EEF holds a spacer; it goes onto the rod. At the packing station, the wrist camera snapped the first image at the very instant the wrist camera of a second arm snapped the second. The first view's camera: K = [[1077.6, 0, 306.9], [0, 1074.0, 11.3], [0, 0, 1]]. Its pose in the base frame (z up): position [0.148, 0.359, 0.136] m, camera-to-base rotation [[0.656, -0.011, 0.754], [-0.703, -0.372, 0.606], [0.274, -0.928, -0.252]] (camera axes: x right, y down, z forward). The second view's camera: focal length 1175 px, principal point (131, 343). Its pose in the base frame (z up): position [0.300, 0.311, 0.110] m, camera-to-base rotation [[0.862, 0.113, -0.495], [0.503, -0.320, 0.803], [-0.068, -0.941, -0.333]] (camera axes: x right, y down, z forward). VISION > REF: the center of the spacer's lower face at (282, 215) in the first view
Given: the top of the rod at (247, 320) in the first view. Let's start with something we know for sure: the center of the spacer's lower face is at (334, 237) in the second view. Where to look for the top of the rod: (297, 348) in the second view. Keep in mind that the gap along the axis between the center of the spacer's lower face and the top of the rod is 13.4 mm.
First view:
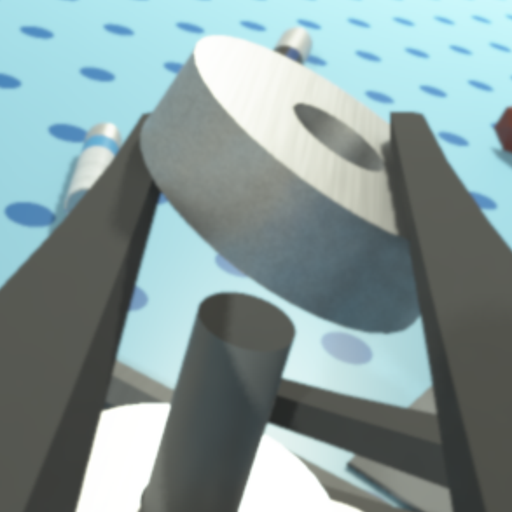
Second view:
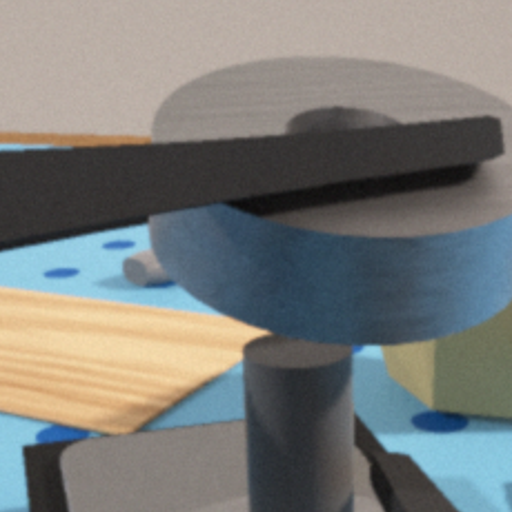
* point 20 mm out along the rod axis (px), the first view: (288, 183)
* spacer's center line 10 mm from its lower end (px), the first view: (325, 155)
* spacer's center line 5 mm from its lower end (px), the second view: (339, 199)
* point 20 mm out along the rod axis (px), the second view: (293, 184)
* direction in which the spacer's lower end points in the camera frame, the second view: [-0.02, 0.80, 0.60]
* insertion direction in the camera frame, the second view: [0.07, 0.94, 0.33]
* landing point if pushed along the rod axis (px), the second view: (335, 345)
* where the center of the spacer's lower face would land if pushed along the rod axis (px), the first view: (255, 303)
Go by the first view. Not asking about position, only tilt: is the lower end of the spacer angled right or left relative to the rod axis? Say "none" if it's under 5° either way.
left
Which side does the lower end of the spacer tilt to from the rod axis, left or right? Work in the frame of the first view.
left
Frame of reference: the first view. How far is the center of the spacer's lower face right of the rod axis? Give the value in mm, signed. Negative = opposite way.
0
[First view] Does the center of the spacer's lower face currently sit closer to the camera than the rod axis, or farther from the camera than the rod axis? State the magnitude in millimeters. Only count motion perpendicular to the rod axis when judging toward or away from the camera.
farther, 5 mm
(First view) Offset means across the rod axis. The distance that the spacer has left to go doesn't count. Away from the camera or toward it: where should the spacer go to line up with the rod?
Toward it
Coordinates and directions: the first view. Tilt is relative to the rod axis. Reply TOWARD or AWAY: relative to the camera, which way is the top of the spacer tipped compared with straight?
AWAY
